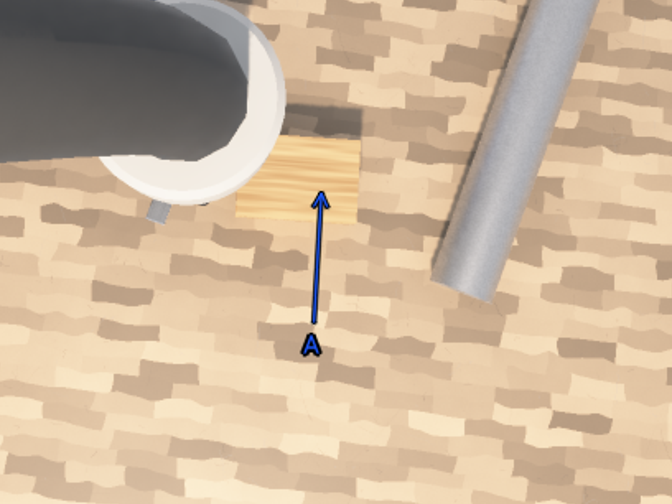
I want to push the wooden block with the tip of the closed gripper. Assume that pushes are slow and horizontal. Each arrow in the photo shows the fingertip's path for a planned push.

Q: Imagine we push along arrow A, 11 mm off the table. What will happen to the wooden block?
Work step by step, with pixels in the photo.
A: The push goes from (313, 322) to (321, 193).
In the photo, it goes mostly up.
The center of mass is at (296, 179).
The push's line passes right of the center of mass.
Pushing up, right of the center of mass, turns it counterclockwise.
Answer: It slides, and turns counterclockwise by about 30° (seen from above).
